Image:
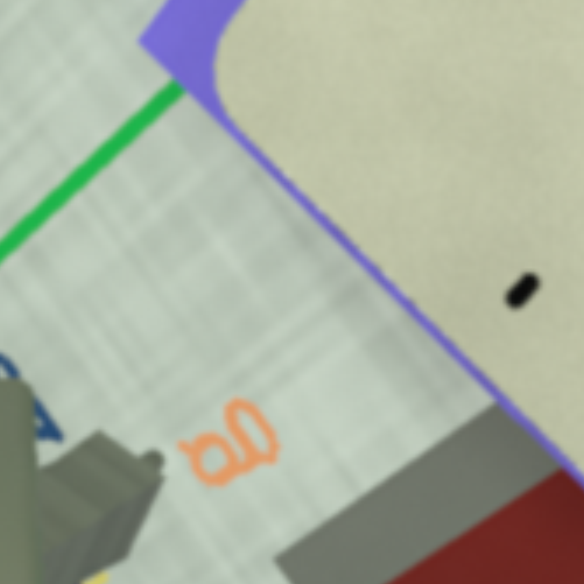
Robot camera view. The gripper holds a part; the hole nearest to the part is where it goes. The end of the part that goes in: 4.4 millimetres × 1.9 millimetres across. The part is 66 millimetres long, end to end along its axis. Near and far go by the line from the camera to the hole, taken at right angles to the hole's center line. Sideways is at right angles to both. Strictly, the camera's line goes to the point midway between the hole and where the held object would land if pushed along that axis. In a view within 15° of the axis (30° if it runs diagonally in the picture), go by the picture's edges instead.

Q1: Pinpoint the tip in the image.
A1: (150, 470)

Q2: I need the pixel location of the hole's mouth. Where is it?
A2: (522, 290)

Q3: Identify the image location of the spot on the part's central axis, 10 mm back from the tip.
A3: (87, 510)

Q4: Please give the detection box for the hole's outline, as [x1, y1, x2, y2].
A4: [505, 272, 539, 308]

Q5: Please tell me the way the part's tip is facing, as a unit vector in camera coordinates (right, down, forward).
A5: [0.60, -0.32, 0.73]

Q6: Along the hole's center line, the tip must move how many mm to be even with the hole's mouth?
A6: 67.9 mm

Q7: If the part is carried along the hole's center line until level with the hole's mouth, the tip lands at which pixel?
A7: (482, 279)

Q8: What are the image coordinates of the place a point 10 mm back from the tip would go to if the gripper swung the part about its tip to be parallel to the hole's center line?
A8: (87, 506)

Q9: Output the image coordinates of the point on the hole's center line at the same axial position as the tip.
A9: (197, 486)

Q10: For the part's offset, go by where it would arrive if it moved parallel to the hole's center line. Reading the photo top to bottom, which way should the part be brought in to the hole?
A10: Toward the bottom

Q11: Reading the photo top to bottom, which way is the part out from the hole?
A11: Toward the top

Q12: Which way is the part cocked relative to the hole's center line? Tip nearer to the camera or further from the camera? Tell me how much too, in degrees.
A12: 1° nearer

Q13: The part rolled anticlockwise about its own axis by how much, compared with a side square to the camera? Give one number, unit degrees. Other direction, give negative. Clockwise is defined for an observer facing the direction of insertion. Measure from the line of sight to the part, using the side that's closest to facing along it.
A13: 27

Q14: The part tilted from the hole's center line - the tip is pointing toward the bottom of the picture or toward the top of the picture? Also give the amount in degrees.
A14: 1° up

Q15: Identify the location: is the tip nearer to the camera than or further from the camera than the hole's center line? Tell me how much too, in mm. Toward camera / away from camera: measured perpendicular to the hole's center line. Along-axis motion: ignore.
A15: 3.2 mm further

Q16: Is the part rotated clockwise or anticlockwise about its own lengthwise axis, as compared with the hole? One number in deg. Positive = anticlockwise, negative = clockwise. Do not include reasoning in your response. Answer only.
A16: 13

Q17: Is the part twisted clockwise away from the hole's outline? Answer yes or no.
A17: No
